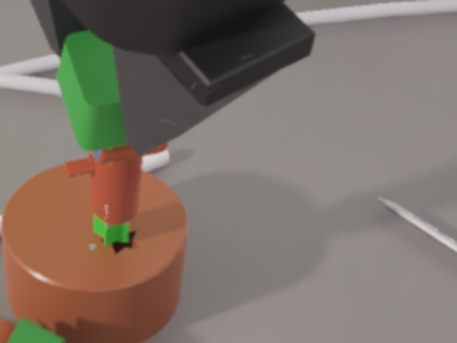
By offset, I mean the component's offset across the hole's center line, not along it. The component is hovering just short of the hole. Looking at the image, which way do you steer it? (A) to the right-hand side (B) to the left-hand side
A
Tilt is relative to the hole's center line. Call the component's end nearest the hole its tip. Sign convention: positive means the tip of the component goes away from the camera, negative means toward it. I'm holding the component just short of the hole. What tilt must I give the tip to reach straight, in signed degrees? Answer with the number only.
-10.8
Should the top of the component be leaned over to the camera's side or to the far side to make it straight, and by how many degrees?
To the far side, 10.8 degrees.
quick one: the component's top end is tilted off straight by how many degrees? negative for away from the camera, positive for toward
+10.8°
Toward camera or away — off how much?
1.7 mm away from the camera.
